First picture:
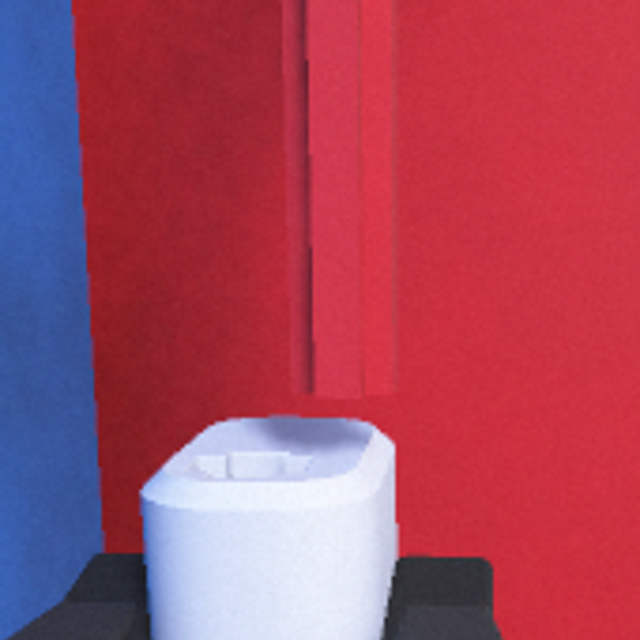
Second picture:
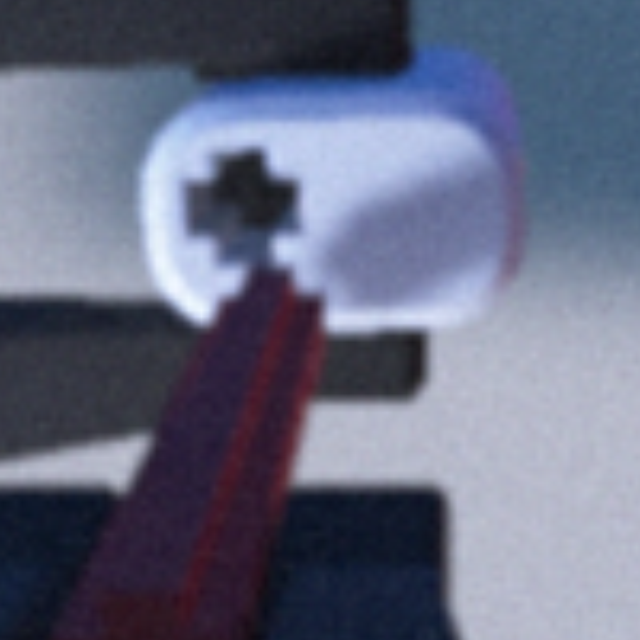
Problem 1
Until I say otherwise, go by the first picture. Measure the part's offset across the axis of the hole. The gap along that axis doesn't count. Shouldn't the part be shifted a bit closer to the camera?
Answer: Yes
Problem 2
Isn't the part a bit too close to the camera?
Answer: No
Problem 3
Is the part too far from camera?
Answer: Yes
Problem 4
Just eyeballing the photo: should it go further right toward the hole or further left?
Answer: It should go further left.
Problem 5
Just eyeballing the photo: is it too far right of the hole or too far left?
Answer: It's too far right.
